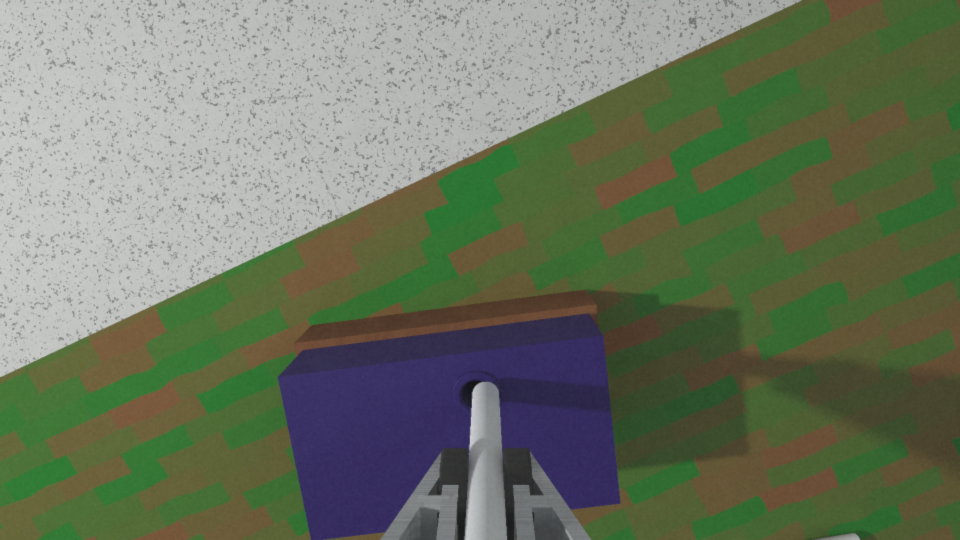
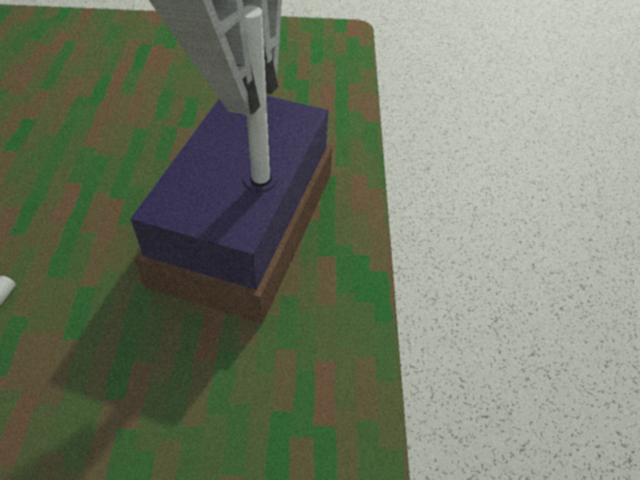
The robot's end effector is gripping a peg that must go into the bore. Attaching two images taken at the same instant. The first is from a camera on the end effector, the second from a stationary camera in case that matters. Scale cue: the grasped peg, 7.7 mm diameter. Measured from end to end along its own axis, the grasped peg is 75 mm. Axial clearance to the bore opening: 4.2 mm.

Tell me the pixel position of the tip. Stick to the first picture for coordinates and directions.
[485, 394]
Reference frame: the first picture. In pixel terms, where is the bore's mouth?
[476, 395]
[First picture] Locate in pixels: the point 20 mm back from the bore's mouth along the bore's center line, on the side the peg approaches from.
[475, 424]
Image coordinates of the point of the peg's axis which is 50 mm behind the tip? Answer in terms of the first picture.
[485, 486]
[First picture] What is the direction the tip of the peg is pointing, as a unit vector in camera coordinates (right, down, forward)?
[0.00, -0.18, 0.98]
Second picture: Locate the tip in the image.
[260, 176]
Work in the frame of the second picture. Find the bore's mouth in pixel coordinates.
[260, 178]
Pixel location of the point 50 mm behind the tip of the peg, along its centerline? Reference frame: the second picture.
[254, 77]
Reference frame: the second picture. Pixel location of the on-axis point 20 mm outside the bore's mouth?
[257, 143]
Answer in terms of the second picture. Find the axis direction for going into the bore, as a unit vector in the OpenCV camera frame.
[-0.04, 0.64, 0.77]
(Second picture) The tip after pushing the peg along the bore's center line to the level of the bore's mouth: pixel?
[261, 183]
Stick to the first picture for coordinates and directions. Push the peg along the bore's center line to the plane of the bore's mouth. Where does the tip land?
[485, 388]
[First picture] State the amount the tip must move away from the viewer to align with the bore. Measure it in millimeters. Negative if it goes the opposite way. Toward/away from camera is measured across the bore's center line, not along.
+2.2
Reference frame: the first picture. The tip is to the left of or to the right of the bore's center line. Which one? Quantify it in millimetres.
Right, 2.7 mm
